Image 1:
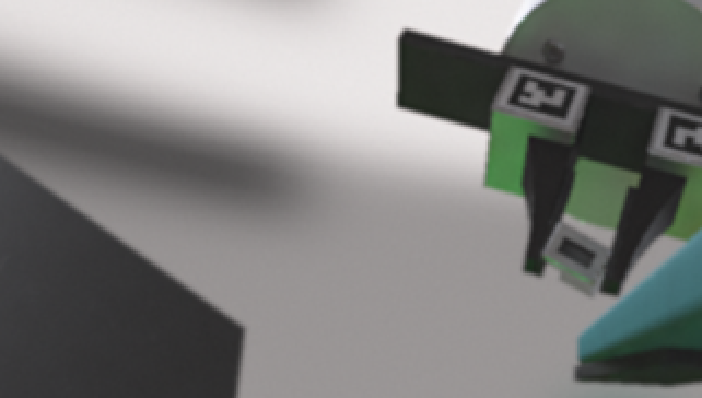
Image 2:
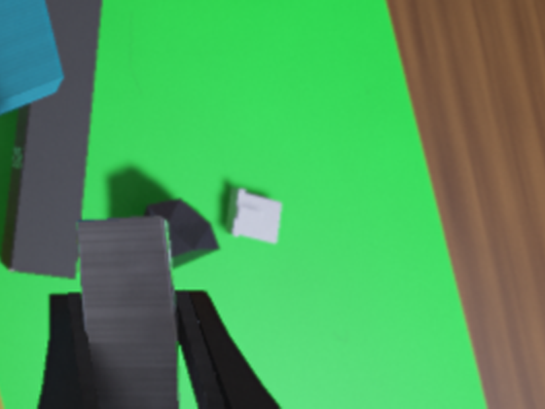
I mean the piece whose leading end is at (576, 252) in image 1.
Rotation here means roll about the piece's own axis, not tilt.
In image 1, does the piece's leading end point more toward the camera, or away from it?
toward
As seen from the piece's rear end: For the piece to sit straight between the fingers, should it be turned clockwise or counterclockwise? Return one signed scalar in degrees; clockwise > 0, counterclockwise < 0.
14
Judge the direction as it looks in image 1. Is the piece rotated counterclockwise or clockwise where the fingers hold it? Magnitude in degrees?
clockwise, 14°
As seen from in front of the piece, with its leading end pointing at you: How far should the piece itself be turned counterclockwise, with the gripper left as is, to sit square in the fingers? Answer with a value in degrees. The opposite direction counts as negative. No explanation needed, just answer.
14
